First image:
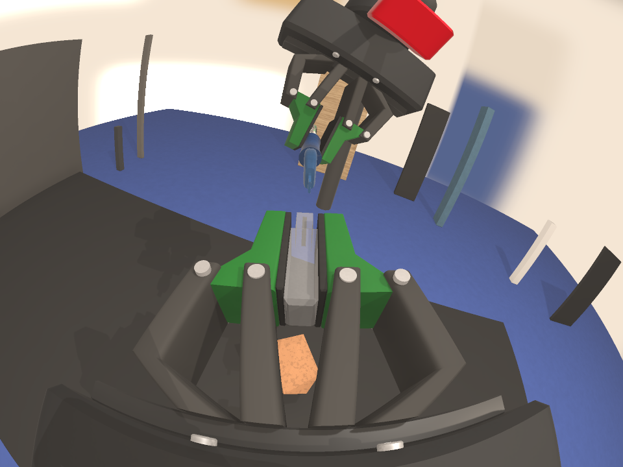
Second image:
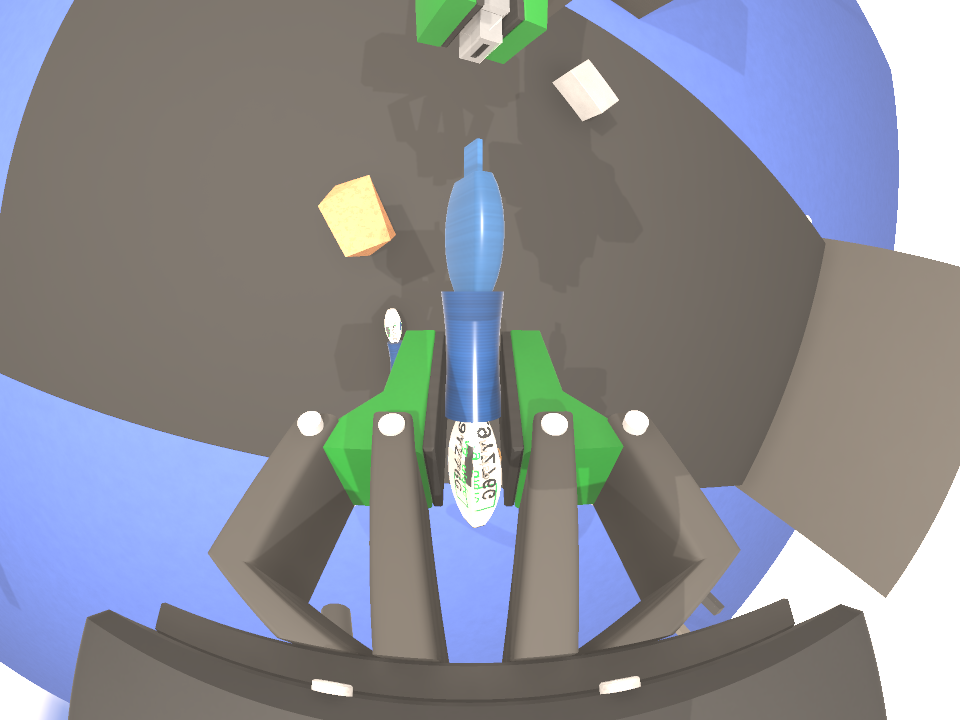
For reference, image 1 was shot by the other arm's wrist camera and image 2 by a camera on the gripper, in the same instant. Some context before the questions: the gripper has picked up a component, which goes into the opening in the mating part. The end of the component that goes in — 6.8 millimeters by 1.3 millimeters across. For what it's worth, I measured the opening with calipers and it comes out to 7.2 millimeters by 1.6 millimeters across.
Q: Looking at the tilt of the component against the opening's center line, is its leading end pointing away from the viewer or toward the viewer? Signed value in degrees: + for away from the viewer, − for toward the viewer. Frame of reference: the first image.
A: 0

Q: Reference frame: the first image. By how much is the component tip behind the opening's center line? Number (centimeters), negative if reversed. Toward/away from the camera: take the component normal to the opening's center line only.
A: +0.01

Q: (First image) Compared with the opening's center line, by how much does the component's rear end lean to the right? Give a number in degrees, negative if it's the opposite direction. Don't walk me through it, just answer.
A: 0

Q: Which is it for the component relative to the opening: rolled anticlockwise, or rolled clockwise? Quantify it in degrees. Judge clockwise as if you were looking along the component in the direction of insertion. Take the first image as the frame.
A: 0°

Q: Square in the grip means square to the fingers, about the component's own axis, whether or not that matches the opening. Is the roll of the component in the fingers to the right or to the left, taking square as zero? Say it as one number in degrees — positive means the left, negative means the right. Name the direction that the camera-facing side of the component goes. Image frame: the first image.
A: +27

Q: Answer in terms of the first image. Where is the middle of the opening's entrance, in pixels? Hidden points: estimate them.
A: (304,223)

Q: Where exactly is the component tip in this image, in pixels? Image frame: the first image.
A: (309,187)

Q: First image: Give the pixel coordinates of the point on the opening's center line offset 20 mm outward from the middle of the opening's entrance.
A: (305,196)

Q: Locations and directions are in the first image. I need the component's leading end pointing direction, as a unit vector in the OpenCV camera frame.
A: [0.00, 0.67, -0.75]

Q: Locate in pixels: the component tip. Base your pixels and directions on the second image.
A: (473,143)

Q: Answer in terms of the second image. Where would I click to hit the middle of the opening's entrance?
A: (479,51)

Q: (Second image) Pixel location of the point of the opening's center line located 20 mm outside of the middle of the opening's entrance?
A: (479,114)

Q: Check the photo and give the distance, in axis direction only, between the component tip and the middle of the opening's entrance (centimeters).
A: 2.83 cm

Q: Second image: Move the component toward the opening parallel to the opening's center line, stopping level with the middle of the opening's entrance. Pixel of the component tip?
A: (474,49)

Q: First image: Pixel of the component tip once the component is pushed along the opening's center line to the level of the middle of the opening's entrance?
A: (308,224)

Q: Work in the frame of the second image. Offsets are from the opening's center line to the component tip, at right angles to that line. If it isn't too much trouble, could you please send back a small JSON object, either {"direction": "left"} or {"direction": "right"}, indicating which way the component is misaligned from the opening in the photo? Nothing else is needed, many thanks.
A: {"direction": "left"}

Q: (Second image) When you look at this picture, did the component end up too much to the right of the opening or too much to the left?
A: left
